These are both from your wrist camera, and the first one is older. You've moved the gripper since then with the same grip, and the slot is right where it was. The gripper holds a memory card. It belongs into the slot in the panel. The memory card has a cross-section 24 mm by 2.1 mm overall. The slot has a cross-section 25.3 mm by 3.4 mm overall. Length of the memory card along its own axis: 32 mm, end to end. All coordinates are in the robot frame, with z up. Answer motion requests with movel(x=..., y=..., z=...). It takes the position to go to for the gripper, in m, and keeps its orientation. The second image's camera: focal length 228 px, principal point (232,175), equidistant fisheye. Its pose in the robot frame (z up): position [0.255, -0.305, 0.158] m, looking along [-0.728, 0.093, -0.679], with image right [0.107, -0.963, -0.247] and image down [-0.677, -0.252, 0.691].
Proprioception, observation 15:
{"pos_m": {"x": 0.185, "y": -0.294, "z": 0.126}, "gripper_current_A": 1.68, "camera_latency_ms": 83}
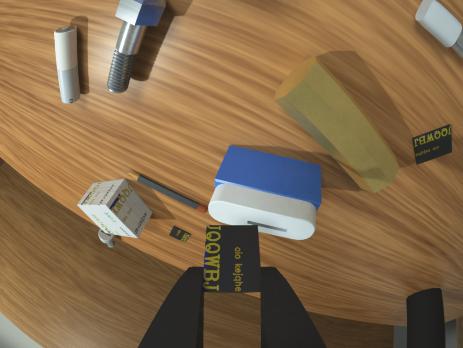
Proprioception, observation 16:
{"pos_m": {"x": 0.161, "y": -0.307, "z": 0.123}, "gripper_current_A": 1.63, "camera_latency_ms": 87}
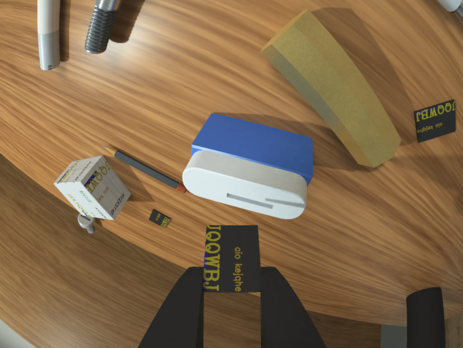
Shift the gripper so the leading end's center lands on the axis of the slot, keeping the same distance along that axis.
movel(x=0.159, y=-0.312, z=0.123)
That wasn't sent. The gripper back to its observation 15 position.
movel(x=0.185, y=-0.294, z=0.126)
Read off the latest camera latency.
87 ms
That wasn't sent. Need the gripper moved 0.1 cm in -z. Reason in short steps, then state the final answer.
Now at {"x": 0.161, "y": -0.307, "z": 0.123}
Move by {"x": 0.000, "y": 0.000, "z": -0.001}
x: 0.161 + 0.000 = 0.161
y: -0.307 + 0.000 = -0.307
z: 0.123 - 0.001 = 0.122
Answer: movel(x=0.161, y=-0.307, z=0.122)
